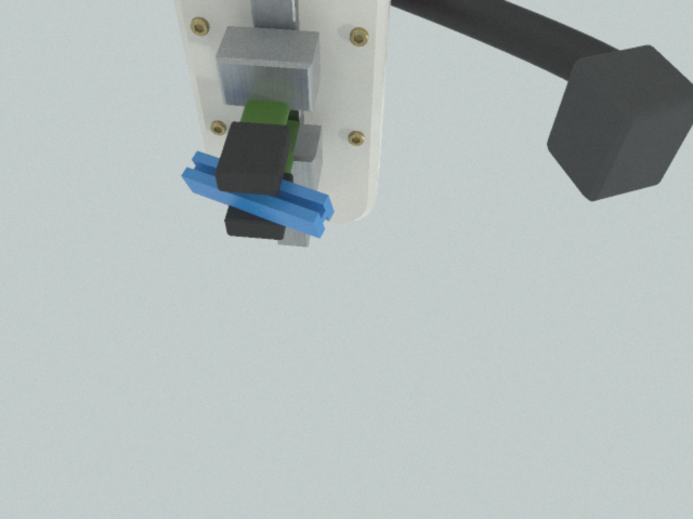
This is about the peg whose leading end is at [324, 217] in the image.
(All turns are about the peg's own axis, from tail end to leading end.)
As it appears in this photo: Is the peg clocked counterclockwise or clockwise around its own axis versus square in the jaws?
Counterclockwise

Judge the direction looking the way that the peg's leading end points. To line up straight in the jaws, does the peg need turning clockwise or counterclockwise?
Counterclockwise
